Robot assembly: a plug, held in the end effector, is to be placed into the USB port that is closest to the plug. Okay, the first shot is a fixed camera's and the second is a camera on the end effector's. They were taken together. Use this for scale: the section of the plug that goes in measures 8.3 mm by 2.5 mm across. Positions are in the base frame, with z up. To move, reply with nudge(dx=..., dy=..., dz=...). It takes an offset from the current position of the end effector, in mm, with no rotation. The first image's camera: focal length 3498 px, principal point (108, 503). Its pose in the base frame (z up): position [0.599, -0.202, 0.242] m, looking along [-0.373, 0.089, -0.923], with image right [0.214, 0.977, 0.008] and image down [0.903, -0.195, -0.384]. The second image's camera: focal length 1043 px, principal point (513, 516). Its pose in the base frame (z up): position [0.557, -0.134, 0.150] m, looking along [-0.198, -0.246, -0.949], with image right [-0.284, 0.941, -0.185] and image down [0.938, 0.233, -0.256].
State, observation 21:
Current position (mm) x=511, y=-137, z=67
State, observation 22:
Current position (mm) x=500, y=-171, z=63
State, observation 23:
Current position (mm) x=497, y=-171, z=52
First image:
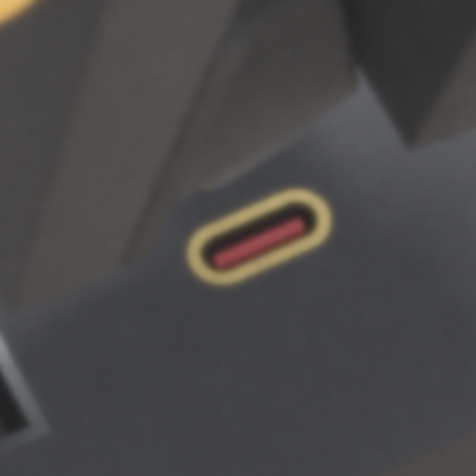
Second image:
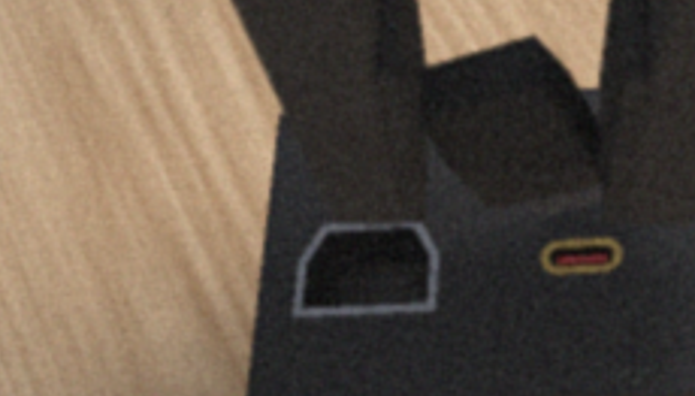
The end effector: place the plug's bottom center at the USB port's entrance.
nudge(dx=1, dy=1, dz=-11)
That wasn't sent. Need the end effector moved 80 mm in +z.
nudge(dx=0, dy=0, dz=80)
